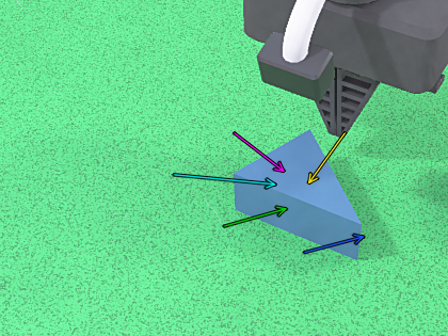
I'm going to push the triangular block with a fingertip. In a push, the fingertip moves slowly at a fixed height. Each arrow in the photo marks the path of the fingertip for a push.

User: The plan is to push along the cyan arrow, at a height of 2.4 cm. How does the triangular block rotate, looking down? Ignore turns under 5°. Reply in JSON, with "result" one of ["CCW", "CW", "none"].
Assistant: {"result": "CCW"}
